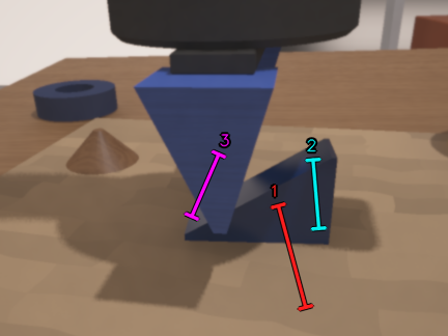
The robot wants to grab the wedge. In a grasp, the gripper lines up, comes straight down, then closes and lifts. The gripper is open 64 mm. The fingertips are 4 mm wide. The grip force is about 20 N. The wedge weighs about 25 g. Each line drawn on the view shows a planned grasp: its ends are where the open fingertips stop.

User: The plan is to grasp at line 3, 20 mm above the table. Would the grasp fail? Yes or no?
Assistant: Yes
